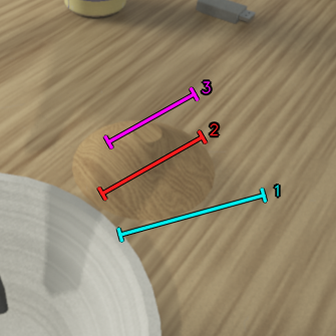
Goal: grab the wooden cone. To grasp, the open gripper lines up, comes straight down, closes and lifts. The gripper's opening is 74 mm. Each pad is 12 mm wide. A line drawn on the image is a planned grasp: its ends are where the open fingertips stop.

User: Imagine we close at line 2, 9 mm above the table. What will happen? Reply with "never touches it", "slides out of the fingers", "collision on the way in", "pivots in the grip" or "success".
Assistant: slides out of the fingers
